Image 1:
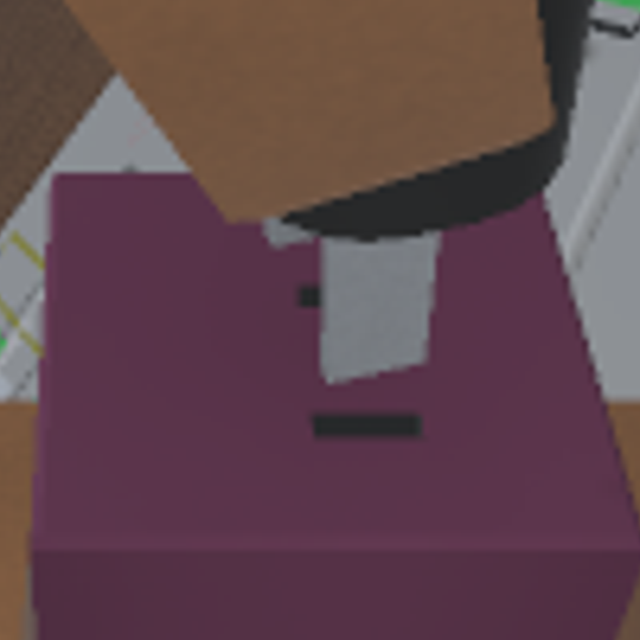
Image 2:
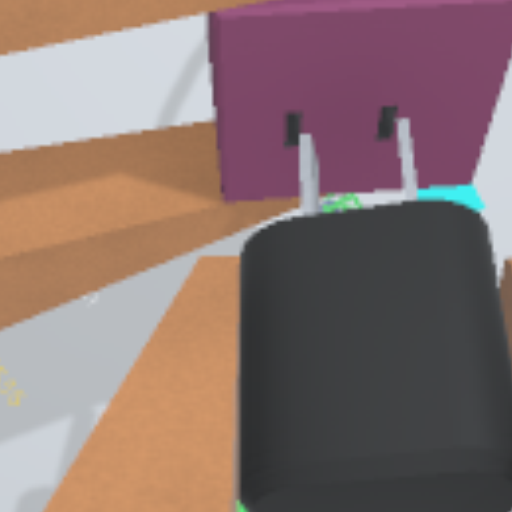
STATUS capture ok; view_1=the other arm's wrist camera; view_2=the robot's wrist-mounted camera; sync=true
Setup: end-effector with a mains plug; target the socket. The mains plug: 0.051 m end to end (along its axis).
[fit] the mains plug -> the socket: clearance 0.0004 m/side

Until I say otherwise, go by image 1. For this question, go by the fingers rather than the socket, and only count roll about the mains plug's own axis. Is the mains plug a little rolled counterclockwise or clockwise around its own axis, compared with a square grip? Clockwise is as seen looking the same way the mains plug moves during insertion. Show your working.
Across its leading end, its midline runs from (295, 309) to (388, 288)
Square in the fingers, that would run from (293, 301) to (390, 296)
So it's rolled about 12° counterclockwise
Answer: counterclockwise
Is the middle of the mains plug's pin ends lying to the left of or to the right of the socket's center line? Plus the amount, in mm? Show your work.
Leading end at (341, 298), socket at (357, 357)
Gap along the axis ≈ 3.7 mm
Pushed straight in, it lands at (336, 342)
Its miss has a component of 22.8 px left
Scale that way ≈ 15.12 px/mm
Offset = 22.8 / 15.12 = 1.5 mm
Answer: 1.5 mm left
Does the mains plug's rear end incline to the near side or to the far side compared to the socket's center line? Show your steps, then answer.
If it were straight, the mains plug would be seen about 51° from end-on
It's seen about 45° from end-on
Its rear end leans 51 - 45 = 6° to the near side, so its leading end points to the far side
Answer: near side
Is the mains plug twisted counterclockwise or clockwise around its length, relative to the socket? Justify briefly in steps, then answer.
Across its leading end, its midline runs from (295, 309) to (388, 288)
Matched to the socket, that would run from (293, 301) to (390, 296)
So it's rolled about 12° counterclockwise
Answer: counterclockwise
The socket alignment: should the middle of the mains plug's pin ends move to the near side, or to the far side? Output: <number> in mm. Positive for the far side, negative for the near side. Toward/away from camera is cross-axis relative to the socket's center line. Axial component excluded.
-1.3
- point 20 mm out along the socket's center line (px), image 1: (394, 95)
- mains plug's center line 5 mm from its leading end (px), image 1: (344, 242)
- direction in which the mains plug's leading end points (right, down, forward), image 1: [0.08, 0.60, 0.80]
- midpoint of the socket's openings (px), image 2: (340, 126)
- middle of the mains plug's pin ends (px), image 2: (356, 141)
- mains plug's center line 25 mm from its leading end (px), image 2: (368, 296)
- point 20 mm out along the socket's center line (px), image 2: (361, 250)
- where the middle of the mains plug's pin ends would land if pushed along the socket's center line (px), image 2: (352, 119)
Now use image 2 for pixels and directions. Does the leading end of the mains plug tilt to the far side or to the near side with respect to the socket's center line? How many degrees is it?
5° to the far side
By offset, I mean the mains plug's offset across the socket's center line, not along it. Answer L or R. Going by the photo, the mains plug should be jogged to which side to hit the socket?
L
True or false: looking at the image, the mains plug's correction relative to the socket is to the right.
False
